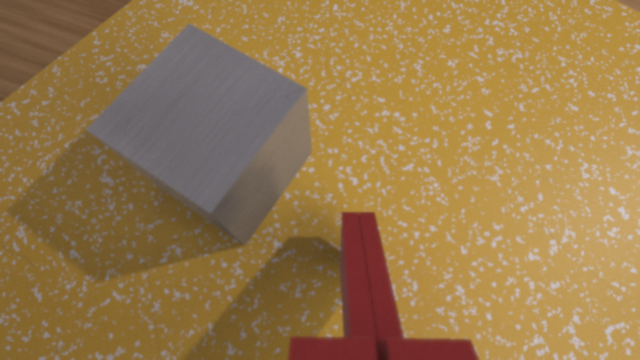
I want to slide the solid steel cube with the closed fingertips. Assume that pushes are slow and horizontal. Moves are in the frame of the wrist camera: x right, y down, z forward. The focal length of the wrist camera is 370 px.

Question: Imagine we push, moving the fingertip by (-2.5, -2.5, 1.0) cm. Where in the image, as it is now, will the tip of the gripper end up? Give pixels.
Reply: (279, 160)

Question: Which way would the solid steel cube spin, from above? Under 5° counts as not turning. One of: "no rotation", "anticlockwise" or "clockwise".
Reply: anticlockwise
